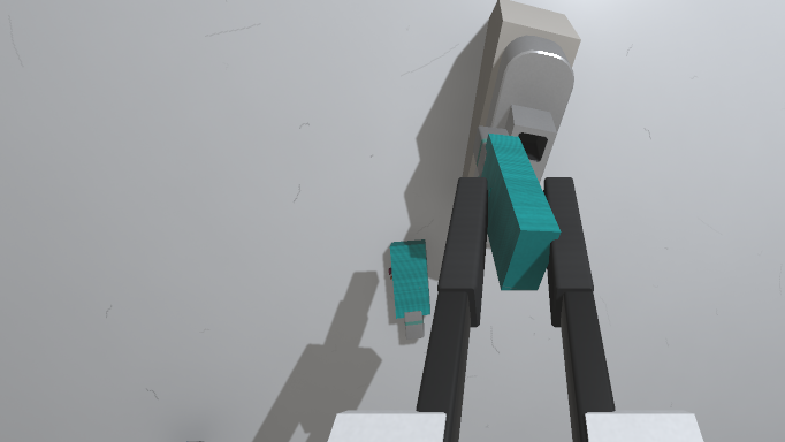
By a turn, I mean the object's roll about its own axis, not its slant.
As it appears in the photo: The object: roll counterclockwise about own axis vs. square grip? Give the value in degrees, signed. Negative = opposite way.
-14
